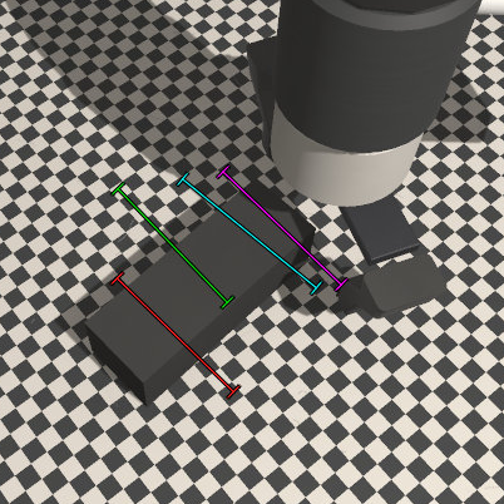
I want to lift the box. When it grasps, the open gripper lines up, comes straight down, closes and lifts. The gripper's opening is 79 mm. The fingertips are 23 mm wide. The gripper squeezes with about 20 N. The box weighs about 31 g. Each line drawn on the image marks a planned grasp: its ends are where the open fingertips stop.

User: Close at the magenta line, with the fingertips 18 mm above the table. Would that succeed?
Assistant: Yes.
